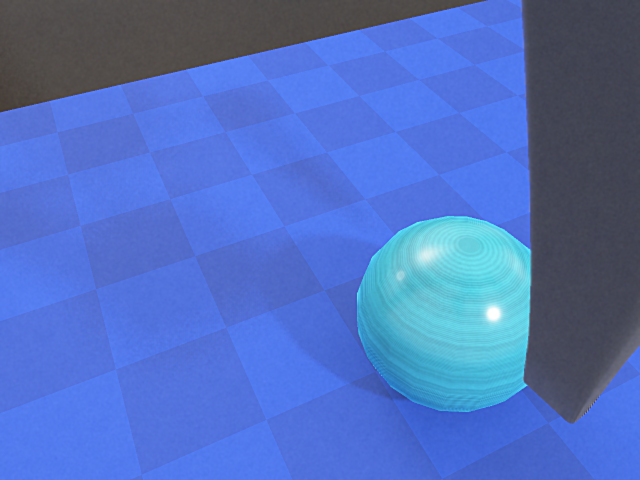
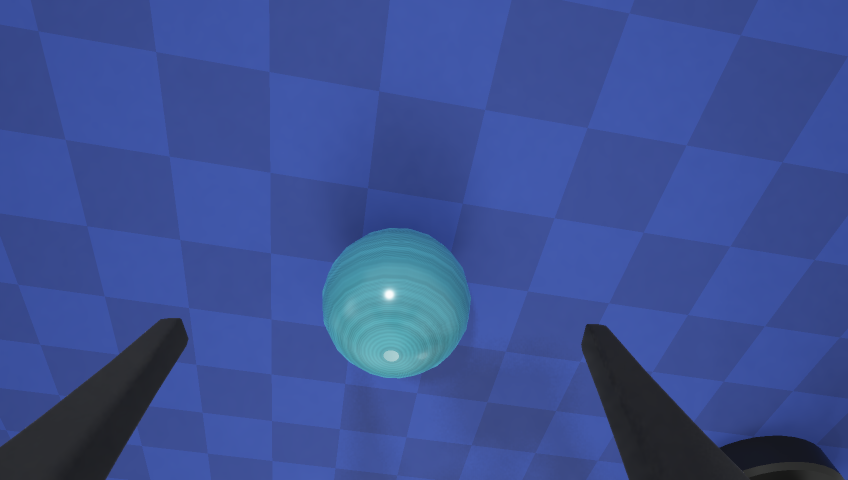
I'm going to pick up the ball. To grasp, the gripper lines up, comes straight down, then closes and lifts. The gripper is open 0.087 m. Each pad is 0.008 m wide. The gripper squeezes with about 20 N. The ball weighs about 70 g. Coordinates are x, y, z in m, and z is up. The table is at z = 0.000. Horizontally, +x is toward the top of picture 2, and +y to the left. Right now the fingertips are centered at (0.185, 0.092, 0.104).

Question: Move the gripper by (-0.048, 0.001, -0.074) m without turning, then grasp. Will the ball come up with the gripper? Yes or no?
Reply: Yes

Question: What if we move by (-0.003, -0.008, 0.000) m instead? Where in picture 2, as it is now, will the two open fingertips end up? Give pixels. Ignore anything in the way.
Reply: (223, 338) and (616, 344)
